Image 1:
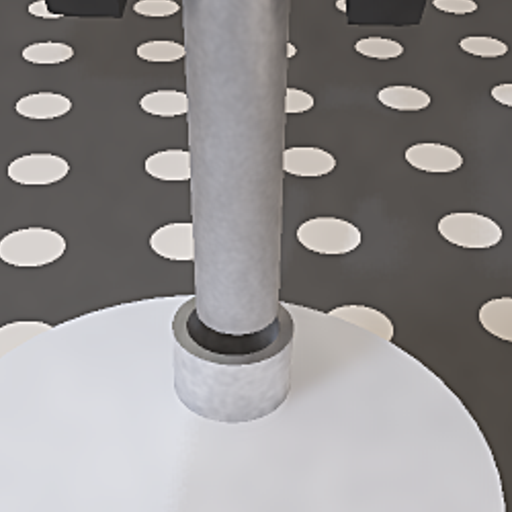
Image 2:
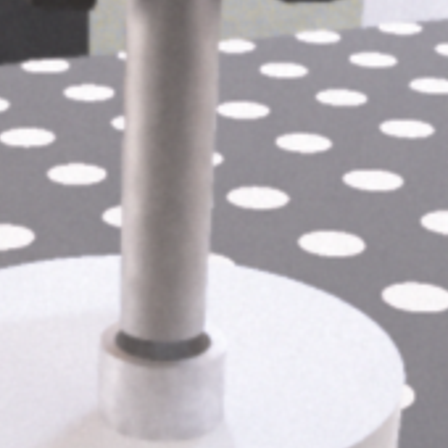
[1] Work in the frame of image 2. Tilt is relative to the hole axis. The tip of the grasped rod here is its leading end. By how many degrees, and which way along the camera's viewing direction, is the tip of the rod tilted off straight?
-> 2° toward the camera
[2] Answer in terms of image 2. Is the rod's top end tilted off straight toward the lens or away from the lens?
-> Away from the lens, 2 degrees.
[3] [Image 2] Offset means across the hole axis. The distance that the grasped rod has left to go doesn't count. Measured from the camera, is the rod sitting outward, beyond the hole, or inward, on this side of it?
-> Inward
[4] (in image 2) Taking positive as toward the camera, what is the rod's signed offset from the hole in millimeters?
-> +1 mm
